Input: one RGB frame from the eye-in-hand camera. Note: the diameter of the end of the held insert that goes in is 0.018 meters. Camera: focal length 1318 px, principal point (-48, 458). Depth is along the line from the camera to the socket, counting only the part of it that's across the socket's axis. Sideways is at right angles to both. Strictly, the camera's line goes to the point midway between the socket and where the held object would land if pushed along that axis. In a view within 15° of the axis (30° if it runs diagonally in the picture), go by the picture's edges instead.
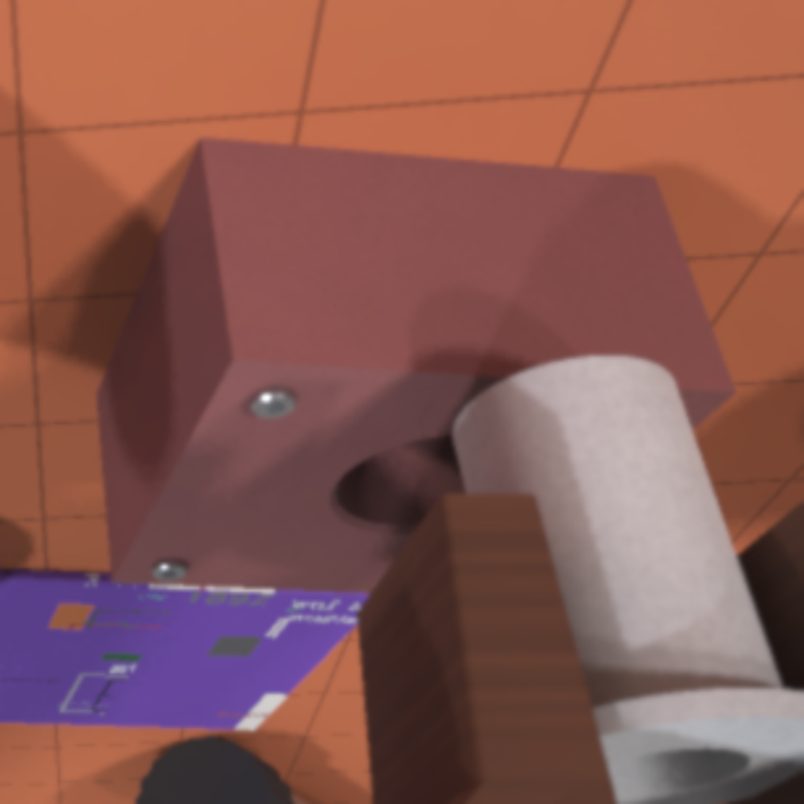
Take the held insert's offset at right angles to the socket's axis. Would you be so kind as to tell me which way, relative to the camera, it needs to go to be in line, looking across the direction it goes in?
Away from the camera

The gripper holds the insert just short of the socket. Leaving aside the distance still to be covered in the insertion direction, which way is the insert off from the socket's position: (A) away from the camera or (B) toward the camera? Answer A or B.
B

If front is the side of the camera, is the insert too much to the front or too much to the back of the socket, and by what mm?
Too much to the front, 20.9 mm.

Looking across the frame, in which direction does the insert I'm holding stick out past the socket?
To the right.
